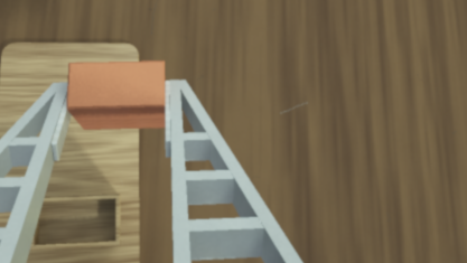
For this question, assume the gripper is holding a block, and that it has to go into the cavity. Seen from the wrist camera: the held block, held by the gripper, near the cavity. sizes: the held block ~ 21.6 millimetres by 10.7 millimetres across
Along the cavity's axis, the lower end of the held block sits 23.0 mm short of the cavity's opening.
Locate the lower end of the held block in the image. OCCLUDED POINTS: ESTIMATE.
(125, 109)

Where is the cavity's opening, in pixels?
(75, 221)

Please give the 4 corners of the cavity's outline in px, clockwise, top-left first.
(36, 201), (116, 198), (115, 241), (33, 245)

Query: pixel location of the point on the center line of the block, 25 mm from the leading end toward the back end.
(117, 85)

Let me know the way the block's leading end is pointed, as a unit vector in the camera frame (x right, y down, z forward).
[-0.07, 0.33, 0.94]

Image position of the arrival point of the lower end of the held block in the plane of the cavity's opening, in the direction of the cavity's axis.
(125, 123)

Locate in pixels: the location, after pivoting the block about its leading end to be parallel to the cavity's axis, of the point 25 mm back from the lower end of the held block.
(126, 89)

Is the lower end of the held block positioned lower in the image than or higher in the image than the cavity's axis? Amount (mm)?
higher, 29 mm

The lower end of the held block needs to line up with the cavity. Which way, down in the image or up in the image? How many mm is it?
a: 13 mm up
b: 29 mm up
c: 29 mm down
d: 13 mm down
c

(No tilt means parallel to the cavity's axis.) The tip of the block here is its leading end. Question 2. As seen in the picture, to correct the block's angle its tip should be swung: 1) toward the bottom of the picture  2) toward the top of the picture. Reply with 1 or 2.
2

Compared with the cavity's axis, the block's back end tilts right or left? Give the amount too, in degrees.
left, 5 degrees

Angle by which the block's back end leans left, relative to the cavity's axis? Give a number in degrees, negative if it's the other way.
+5

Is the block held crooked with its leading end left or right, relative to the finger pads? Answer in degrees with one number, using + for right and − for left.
0

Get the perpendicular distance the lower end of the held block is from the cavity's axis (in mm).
32 mm
